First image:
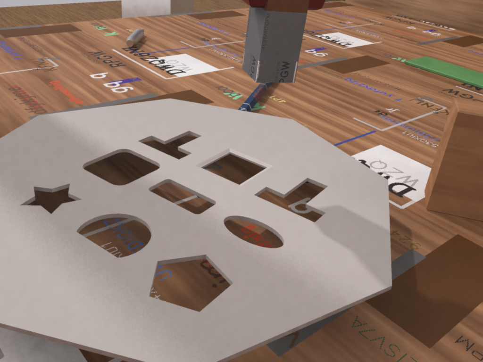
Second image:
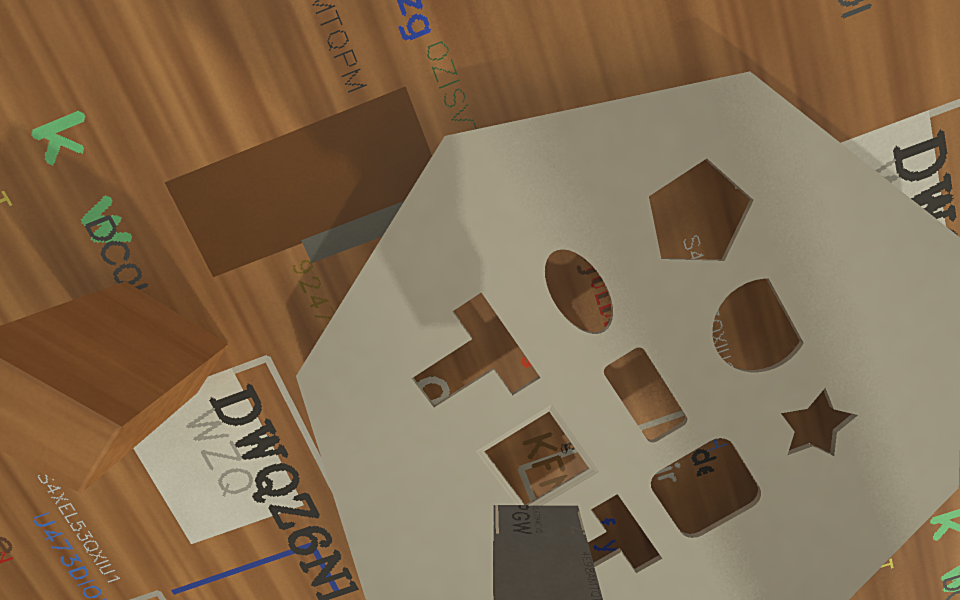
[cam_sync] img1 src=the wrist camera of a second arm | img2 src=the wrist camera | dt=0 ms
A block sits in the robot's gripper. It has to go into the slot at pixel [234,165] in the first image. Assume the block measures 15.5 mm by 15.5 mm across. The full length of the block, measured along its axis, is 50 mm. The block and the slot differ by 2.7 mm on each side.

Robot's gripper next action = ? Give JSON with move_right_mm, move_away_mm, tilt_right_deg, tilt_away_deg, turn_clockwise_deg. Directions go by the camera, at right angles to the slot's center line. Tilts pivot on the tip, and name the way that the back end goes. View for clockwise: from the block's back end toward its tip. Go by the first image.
{"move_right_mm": -9.9, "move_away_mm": 7.0, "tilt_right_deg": -2, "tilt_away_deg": 0, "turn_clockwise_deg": -34}
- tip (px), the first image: (267, 75)
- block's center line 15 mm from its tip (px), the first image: (273, 36)
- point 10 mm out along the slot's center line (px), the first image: (236, 145)
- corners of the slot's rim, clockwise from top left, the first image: (200, 165), (230, 150), (267, 165), (239, 183)
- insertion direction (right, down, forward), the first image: [-0.08, 0.86, 0.50]
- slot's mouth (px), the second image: (537, 461)
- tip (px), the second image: (534, 541)
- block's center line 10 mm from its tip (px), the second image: (539, 581)
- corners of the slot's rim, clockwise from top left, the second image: (484, 453), (549, 412), (590, 470), (525, 508)
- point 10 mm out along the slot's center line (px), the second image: (542, 483)
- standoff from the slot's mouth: 44.1 mm
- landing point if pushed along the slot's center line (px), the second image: (514, 427)
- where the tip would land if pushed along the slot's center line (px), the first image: (256, 175)
